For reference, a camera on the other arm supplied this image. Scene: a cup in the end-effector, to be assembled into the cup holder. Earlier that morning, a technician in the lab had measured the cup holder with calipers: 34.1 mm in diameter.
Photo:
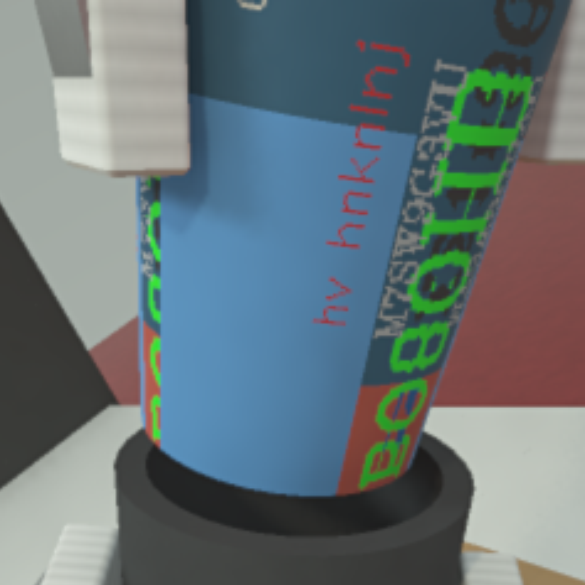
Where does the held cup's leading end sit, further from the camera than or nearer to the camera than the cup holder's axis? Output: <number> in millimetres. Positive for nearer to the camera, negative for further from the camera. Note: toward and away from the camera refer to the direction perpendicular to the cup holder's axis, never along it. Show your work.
Leading end at (279, 425), cup holder at (294, 462)
Gap along the axis ≈ 3.8 mm
Pushed straight in, it lands at (277, 455)
Its miss has a component of 6.3 px further from the camera
Scale that way ≈ 3.59 px/mm
Offset = 6.3 / 3.59 = 1.8 mm
So: -1.8
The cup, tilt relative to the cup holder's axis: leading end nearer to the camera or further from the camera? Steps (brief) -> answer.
If it were straight, the cup would be seen about 68° from end-on
It's seen about 65° from end-on
Its tail end leans 68 - 65 = 3° nearer to the camera, so its leading end points further from the camera
So: further
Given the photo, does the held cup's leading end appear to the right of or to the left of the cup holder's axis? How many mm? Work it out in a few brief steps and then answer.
Leading end at (279, 425), cup holder at (294, 462)
Gap along the axis ≈ 3.8 mm
Pushed straight in, it lands at (277, 455)
Its miss has a component of 17.0 px to the left
Scale that way ≈ 8.59 px/mm
Offset = 17.0 / 8.59 = 2.0 mm
So: left, 2.0 mm
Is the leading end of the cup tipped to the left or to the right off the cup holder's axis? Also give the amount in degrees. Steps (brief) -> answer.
Leading end at (279, 425)
30 mm back along its center line: (326, 126)
If it were straight, that would be at (296, 122)
The difference has a component of 30.2 px to the right
At about 10.78 px/mm, that's 30.2 / 10.78 = 2.8 mm
Its tail end leans asin(2.8 / 30) = 5° that way, so its leading end points to the left
So: left, 5 degrees
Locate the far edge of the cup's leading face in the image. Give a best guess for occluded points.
(284, 374)
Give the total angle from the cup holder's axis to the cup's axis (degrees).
6 degrees
